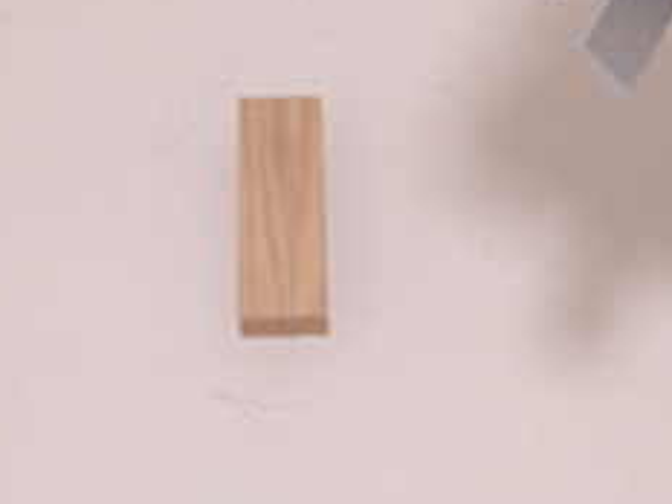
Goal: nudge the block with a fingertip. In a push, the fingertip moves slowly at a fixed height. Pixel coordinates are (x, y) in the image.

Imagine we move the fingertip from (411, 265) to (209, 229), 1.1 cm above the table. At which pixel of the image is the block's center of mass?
(282, 214)

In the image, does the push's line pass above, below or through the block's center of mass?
Below it

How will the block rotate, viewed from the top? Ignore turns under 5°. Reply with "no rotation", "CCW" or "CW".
CW
